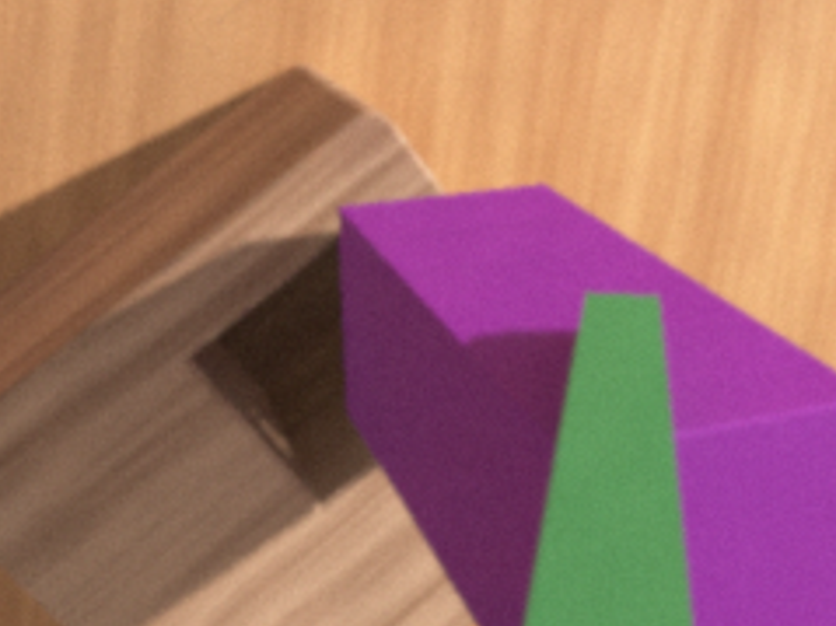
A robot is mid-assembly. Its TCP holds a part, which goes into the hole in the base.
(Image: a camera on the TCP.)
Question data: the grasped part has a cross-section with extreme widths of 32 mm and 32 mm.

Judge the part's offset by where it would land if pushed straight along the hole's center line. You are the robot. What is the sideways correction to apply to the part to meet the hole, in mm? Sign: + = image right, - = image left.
-14.6 mm
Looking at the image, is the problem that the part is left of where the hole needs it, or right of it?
It's right of it.
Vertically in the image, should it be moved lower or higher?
Lower
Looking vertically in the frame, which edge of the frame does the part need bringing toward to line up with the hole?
The bottom edge
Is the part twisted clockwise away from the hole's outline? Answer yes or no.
Yes
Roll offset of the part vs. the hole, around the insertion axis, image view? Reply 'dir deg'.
cw 33.7
